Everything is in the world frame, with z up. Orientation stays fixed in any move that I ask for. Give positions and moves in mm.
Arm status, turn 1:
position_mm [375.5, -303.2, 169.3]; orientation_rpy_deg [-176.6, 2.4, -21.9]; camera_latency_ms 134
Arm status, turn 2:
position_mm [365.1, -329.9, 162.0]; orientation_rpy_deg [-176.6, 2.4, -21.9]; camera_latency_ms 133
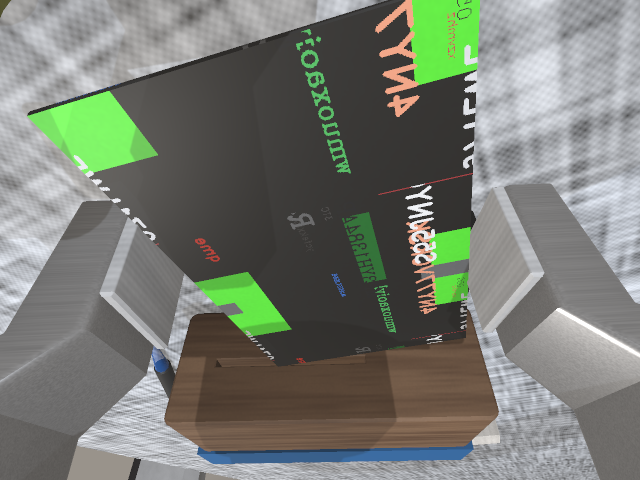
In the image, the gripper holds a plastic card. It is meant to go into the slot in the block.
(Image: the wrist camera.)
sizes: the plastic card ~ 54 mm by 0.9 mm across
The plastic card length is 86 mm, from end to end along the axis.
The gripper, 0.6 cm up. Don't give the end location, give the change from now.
[0.0, 0.0, 6.0]
